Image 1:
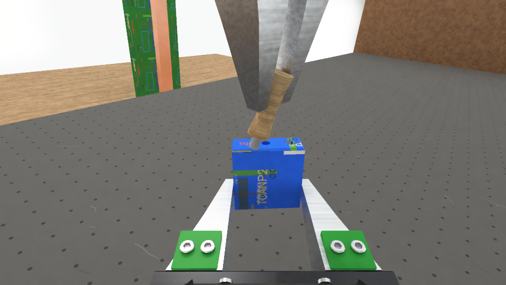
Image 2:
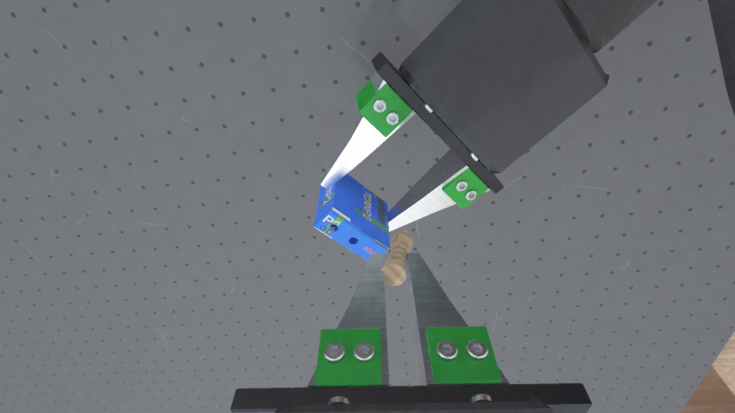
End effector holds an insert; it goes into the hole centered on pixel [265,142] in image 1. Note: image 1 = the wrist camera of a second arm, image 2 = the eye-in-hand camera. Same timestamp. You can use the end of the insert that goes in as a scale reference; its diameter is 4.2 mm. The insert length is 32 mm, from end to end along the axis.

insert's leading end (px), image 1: (253, 147)
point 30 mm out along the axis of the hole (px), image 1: (266, 86)
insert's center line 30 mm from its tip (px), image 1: (279, 79)
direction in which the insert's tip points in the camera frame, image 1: [-0.32, 0.83, 0.46]
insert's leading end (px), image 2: (404, 234)
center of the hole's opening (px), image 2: (353, 241)
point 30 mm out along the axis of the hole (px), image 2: (351, 289)
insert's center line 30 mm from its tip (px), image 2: (394, 271)
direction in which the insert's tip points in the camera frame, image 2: [0.21, -0.41, 0.89]
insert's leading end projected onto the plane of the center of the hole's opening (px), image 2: (402, 218)
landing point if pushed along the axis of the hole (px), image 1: (253, 169)
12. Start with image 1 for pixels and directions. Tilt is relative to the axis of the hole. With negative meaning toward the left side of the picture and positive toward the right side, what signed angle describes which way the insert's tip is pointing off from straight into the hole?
-18.8°
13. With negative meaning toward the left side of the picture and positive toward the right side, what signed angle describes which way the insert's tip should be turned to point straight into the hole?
+18.8°
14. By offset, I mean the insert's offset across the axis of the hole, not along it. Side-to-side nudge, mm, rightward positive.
6 mm
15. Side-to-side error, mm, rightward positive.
-6 mm
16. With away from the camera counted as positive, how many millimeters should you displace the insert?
27 mm
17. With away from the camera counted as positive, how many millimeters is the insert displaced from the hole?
-27 mm
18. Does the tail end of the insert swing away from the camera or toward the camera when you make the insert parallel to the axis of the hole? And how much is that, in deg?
away, 1.0°
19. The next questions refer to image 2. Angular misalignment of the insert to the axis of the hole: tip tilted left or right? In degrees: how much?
right, 11.7°
